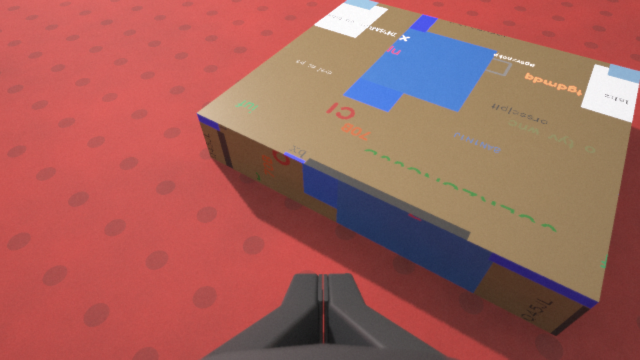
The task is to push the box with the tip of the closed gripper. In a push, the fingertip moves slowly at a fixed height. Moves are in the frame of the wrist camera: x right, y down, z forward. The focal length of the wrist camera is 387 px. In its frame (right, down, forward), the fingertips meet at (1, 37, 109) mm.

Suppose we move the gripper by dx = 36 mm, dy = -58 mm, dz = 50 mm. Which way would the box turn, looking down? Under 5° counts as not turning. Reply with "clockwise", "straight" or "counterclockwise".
straight
